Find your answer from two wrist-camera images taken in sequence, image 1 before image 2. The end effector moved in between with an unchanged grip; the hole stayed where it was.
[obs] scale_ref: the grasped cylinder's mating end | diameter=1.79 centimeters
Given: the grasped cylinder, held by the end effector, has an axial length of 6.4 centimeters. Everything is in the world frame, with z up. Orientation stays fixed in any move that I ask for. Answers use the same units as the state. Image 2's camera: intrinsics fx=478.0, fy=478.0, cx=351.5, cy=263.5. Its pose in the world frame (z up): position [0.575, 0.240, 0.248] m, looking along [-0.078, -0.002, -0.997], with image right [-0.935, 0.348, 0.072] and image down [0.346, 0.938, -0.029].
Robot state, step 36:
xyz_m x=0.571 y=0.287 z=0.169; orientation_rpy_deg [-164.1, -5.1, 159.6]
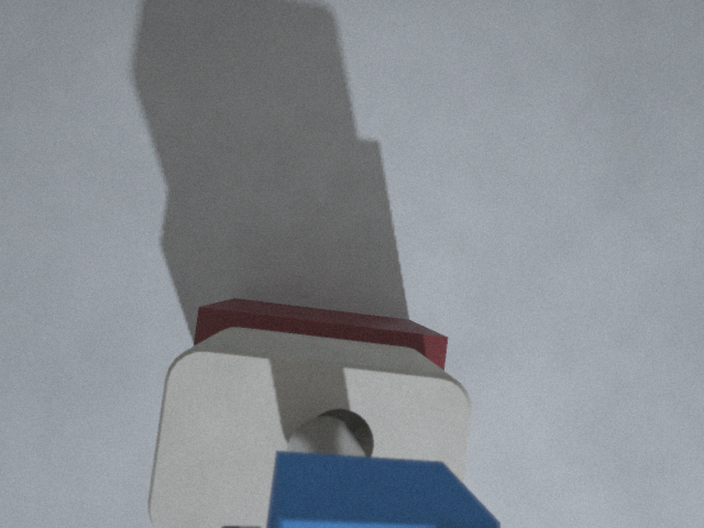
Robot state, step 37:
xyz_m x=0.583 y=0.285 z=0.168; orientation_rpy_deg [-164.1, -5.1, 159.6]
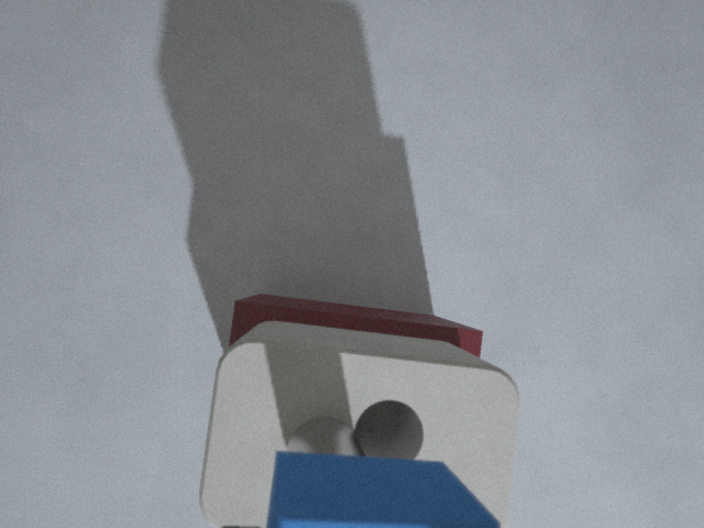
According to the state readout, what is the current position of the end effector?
x=0.583 y=0.285 z=0.168
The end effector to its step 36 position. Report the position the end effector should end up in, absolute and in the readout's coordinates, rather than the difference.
x=0.571 y=0.287 z=0.169
